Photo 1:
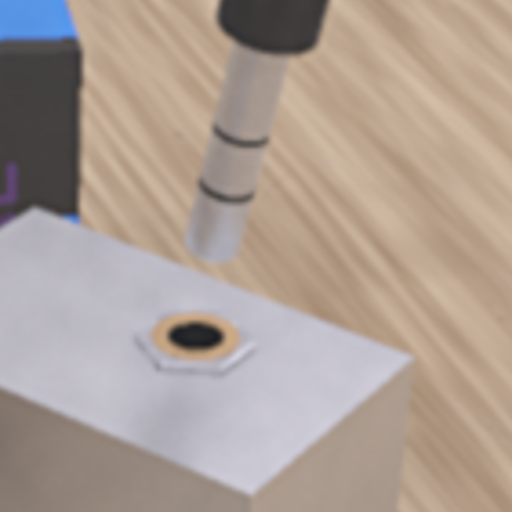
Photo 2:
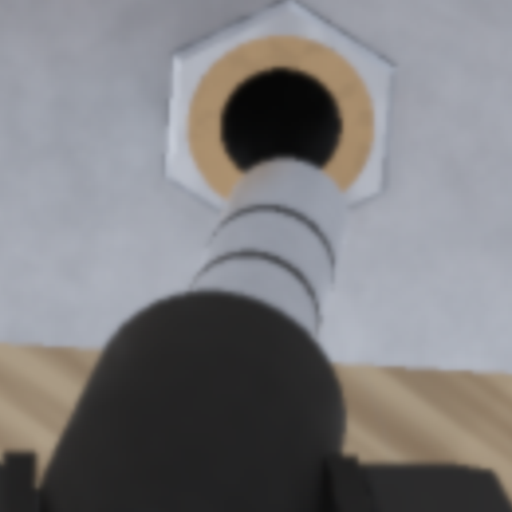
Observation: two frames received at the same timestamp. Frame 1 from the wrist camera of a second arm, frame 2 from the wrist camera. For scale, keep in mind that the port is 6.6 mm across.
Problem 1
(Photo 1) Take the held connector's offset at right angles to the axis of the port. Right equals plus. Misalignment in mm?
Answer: 1.1 mm
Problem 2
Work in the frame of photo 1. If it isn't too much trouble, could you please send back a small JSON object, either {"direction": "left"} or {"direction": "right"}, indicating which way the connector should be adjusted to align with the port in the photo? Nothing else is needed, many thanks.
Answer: {"direction": "left"}
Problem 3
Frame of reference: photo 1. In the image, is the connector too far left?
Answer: No
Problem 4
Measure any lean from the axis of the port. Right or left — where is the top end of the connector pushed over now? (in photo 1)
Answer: It is pushed over to the right.
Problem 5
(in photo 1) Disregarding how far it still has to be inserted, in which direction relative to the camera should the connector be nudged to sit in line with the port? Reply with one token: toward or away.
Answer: toward
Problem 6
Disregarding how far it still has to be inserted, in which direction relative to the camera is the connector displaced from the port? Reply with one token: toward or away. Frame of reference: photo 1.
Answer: away
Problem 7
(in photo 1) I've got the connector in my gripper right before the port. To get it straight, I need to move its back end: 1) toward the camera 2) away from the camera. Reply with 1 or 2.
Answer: 2
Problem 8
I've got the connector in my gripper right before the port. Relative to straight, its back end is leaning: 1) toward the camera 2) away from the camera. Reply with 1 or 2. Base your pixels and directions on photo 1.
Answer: 1
